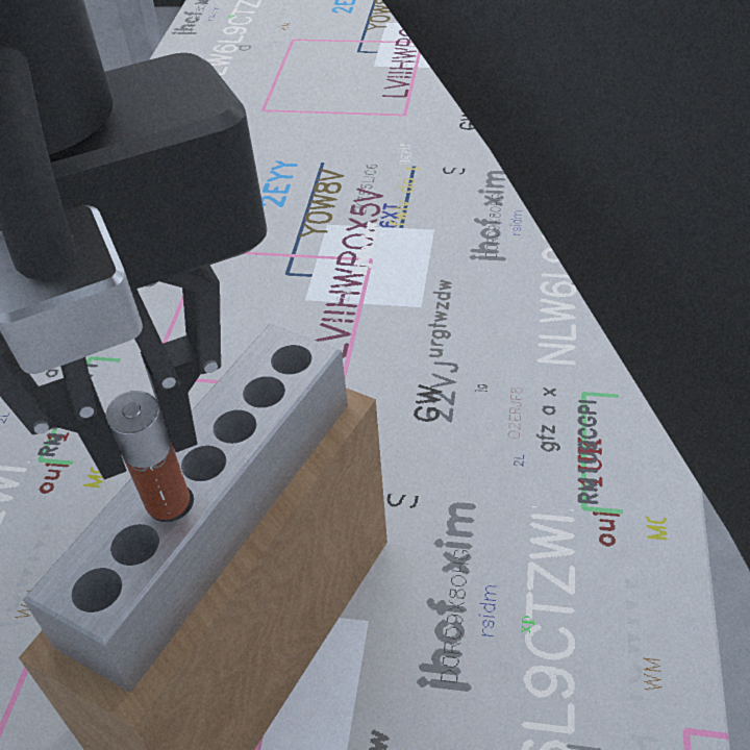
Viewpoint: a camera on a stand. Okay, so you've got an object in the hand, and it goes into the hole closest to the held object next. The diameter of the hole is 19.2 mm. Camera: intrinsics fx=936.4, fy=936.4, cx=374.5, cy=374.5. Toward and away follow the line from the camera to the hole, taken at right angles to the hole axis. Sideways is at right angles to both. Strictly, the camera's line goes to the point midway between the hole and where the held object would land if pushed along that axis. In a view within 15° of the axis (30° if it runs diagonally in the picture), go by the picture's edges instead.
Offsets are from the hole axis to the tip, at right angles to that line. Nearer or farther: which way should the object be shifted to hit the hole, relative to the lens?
Farther
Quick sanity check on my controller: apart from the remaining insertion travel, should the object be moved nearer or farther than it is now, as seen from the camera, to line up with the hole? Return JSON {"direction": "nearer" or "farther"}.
{"direction": "farther"}
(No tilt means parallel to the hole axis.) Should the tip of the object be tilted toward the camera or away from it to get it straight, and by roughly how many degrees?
Toward the camera, 8°
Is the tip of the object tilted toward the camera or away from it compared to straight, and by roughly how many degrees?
Away from the camera, 8°
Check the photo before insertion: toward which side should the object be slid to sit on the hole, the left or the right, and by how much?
The right, 0.9 mm
